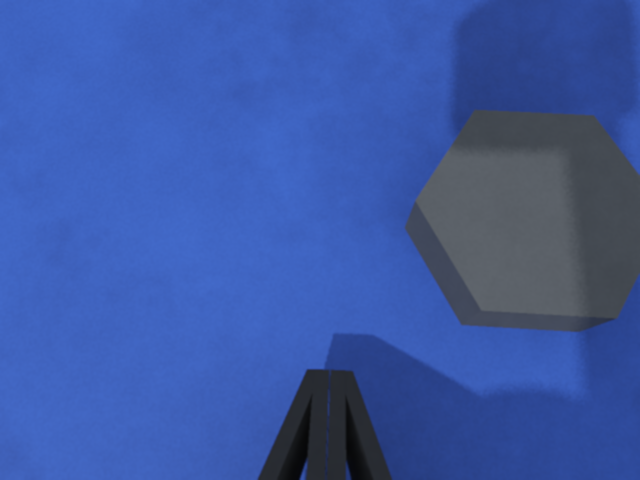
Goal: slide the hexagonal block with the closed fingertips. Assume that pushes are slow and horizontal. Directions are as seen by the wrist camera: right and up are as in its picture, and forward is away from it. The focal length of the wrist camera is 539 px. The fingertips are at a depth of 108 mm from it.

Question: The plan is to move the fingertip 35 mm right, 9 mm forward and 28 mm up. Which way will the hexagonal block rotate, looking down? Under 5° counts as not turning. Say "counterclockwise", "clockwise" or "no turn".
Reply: no turn

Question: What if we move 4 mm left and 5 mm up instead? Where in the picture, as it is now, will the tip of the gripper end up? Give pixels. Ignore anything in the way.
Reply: (311, 371)

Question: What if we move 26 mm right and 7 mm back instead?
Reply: (470, 404)
